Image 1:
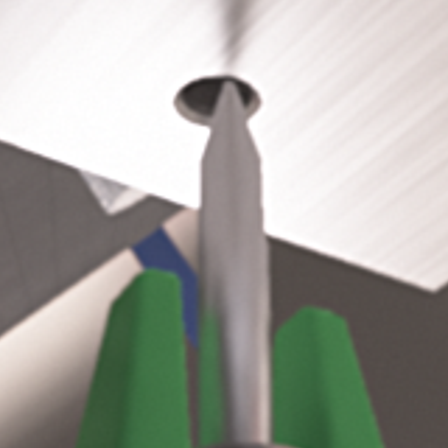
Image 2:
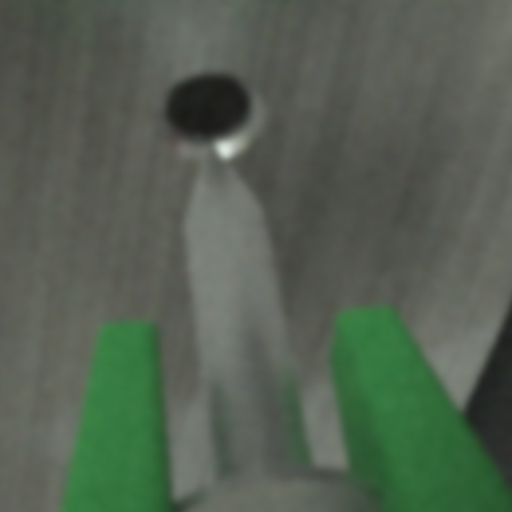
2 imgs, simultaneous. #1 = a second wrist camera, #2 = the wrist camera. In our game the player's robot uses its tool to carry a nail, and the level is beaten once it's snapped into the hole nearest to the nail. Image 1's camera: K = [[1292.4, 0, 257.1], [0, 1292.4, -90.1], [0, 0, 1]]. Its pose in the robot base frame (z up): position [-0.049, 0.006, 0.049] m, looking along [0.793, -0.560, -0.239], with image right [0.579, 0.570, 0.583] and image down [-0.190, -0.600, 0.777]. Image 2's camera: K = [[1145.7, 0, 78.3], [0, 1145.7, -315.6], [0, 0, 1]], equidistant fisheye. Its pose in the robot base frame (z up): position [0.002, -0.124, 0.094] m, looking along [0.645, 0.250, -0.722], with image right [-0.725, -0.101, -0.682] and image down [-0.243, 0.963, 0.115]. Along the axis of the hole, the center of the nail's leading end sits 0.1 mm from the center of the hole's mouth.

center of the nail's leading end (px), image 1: (229, 83)
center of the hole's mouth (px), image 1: (217, 102)
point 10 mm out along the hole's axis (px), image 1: (218, 195)
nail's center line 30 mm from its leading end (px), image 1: (235, 408)
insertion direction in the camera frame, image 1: [-0.03, -0.70, 0.72]
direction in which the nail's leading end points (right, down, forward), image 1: [-0.03, -0.70, 0.72]
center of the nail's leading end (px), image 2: (213, 150)
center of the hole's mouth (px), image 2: (209, 117)
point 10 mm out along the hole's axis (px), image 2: (223, 201)
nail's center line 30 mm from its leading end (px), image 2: (261, 458)
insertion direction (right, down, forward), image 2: [0.00, -0.25, 0.97]
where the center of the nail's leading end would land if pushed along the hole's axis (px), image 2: (212, 148)
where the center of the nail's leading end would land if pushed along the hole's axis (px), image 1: (229, 82)
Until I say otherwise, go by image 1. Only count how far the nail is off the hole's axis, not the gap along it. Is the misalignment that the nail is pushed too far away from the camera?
No
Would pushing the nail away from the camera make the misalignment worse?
No
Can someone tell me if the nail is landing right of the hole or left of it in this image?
It's landing right of it.
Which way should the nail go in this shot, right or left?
It should go left.
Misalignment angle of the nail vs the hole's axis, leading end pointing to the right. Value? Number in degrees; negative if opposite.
0
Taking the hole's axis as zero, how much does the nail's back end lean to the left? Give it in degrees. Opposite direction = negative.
0
